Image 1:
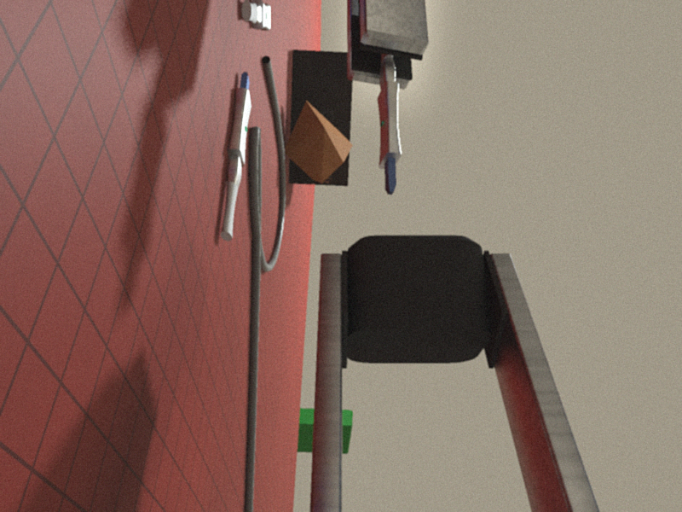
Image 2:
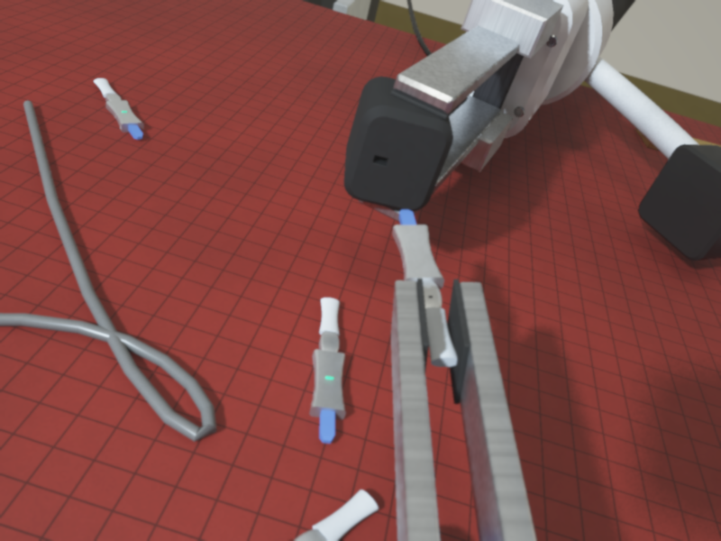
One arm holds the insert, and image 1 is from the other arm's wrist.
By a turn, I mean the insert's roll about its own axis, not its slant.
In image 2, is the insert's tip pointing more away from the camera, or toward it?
away
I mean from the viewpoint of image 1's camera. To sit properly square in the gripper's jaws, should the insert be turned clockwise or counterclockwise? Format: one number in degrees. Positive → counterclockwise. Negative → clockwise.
-3
